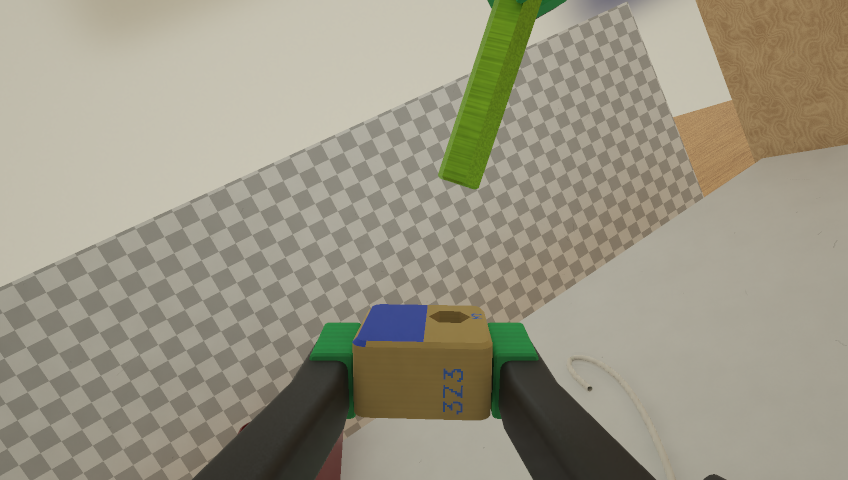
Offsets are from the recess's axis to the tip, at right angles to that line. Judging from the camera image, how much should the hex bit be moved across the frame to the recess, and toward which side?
1 mm toward the left
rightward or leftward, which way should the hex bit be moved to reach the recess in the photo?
leftward
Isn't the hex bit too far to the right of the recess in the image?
Yes
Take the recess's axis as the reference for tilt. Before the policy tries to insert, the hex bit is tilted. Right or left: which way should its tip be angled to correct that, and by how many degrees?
Right, 18 degrees
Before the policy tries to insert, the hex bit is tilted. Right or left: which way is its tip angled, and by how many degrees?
Left, 18 degrees
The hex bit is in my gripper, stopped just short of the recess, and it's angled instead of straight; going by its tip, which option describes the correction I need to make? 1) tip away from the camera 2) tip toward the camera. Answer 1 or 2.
1
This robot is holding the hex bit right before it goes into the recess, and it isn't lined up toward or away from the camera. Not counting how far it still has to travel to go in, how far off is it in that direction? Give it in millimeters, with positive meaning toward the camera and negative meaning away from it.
+8 mm
